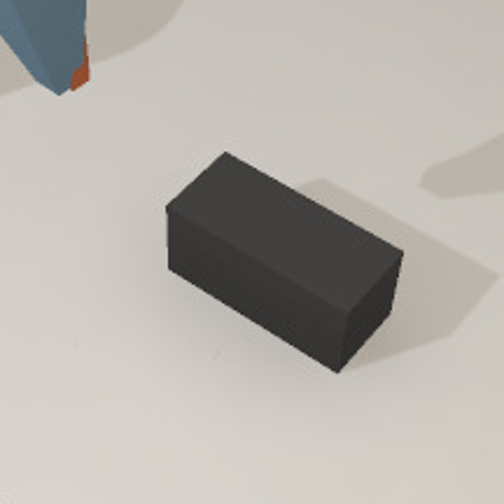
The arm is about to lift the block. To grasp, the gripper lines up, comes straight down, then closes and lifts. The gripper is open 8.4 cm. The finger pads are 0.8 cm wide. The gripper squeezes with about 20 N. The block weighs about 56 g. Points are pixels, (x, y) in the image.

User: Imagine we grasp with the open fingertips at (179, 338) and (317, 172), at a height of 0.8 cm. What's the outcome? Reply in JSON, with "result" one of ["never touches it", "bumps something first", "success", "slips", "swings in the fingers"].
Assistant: {"result": "success"}
